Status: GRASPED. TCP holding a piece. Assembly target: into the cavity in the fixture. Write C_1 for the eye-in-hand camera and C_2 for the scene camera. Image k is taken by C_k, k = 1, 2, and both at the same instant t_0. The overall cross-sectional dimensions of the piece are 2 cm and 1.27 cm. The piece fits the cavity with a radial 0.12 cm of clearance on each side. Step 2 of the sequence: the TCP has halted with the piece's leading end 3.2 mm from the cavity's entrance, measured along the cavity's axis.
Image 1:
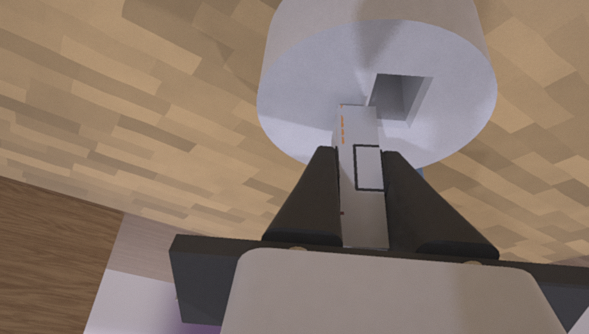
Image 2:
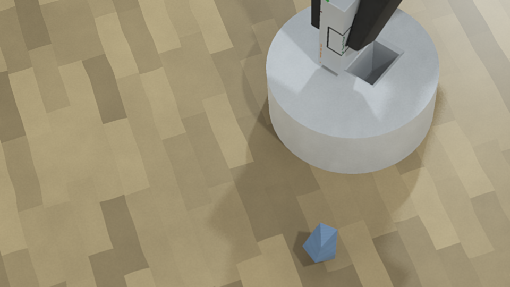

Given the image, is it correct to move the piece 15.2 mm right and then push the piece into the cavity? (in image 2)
Yes. It's already straight, so go ahead.
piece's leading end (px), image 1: x=352, y=123
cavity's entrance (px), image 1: x=392, y=103
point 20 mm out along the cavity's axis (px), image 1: x=396, y=151
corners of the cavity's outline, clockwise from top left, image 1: x=377, y=77, x=425, y=81, x=405, y=125, x=364, y=122
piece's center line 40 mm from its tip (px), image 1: x=357, y=228
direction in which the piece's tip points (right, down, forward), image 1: [0.04, -0.85, 0.52]
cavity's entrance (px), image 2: x=373, y=59
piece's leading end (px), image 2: x=341, y=54
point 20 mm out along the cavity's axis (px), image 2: x=374, y=34
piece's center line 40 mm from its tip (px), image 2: x=345, y=3
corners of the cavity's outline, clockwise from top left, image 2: x=373, y=37, x=399, y=52, x=372, y=83, x=346, y=67
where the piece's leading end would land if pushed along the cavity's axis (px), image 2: x=341, y=58
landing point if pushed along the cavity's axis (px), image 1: x=351, y=116
